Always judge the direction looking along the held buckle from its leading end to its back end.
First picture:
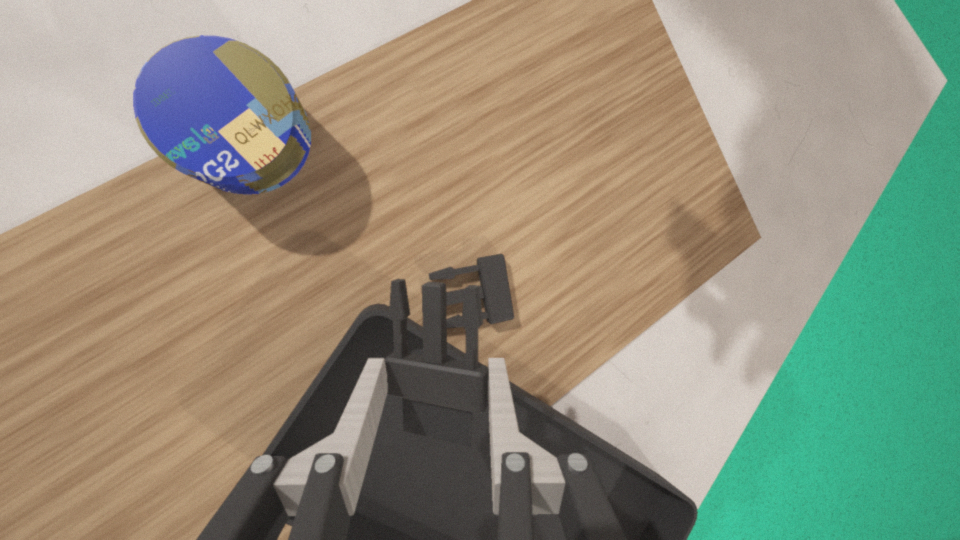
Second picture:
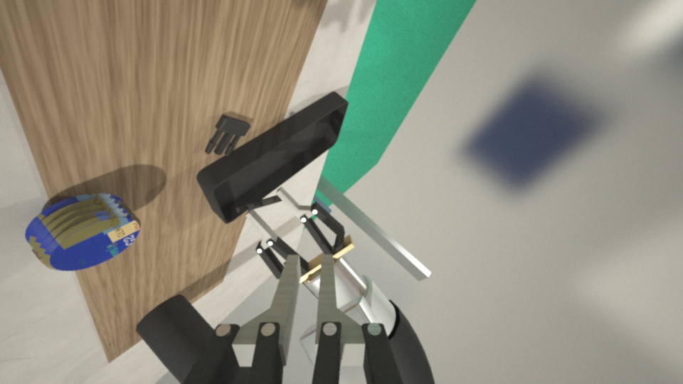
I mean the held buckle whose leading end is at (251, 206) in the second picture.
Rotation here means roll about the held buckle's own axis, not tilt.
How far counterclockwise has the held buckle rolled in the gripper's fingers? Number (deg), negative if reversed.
-19.2
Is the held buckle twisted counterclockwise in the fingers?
no
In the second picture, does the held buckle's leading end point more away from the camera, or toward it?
toward
